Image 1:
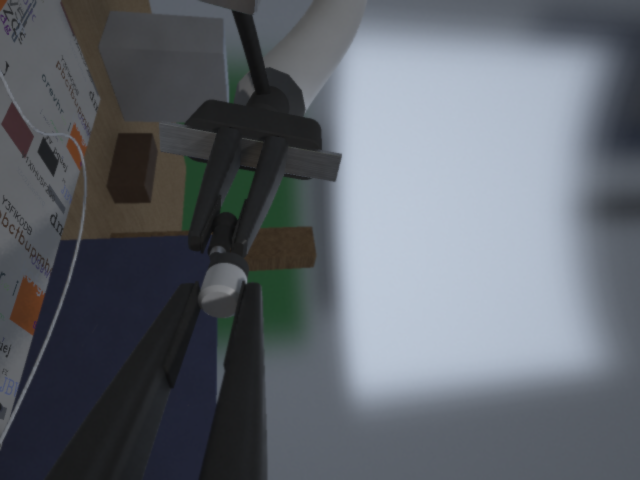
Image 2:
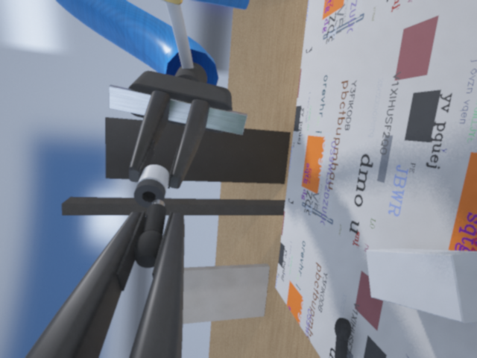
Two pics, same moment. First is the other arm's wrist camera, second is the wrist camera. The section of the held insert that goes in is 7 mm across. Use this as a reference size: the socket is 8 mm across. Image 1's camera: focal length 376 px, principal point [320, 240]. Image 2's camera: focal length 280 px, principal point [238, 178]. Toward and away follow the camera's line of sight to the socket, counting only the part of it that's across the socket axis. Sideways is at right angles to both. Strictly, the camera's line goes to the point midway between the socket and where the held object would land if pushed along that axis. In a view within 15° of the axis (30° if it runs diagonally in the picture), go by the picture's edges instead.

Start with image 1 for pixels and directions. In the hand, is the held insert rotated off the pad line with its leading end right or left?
right
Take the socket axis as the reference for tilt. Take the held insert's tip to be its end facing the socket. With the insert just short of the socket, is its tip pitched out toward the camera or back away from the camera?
Out toward the camera
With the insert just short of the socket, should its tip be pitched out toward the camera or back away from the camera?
Back away from the camera
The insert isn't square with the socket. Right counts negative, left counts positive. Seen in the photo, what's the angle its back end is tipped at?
2°
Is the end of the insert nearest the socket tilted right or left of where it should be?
right
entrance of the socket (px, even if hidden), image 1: [229, 268]
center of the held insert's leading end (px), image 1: [216, 258]
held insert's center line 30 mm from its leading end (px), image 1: [225, 227]
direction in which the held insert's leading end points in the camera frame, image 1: [0.10, 0.49, -0.87]
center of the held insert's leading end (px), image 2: [158, 203]
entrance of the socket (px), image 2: [149, 197]
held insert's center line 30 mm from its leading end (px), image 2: [150, 246]
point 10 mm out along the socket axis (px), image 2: [145, 208]
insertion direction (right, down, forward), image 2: [-0.05, -0.56, 0.83]
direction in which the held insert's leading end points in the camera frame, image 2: [-0.09, -0.61, 0.78]
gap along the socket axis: 6 mm
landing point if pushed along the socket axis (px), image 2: [160, 197]
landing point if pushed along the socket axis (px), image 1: [214, 266]
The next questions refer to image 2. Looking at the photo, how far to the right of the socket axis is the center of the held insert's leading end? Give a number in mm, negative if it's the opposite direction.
6
